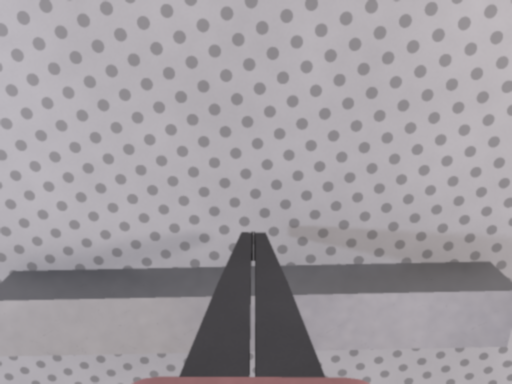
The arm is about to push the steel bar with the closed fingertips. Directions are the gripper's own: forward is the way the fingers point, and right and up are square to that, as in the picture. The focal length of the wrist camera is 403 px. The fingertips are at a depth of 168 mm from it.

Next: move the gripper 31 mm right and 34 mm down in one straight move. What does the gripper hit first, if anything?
The steel bar
